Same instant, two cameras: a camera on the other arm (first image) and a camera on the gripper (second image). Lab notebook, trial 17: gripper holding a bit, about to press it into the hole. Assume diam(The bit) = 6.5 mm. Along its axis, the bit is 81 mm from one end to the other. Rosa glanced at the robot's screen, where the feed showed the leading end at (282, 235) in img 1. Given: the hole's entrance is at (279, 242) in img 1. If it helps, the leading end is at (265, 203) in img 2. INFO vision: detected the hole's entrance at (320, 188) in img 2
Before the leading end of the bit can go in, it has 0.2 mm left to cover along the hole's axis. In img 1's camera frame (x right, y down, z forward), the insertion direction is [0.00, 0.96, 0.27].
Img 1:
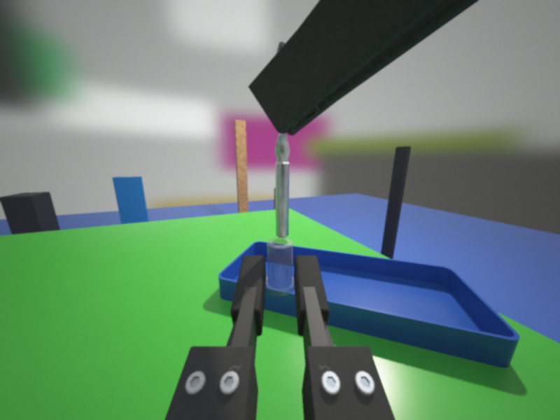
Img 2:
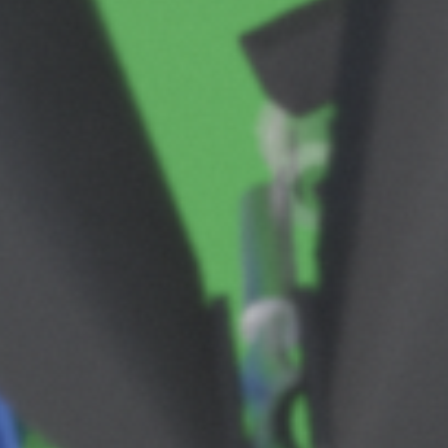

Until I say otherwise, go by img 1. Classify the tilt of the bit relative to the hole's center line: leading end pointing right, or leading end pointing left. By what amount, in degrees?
0°
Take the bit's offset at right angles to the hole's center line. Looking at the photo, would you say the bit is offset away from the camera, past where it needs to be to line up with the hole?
Yes
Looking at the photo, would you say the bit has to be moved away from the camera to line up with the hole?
No
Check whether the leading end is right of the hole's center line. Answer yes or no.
yes
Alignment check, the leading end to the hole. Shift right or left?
left
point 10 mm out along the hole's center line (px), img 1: (279, 222)
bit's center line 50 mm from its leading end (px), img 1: (282, 129)
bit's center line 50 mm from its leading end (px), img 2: (277, 396)
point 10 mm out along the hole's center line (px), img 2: (325, 217)
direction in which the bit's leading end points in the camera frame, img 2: [0.00, -0.60, 0.80]
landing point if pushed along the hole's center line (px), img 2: (265, 202)
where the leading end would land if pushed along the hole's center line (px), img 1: (282, 235)
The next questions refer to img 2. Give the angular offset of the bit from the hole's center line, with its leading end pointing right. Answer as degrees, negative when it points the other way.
0
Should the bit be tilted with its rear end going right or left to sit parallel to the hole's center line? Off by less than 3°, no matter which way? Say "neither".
neither
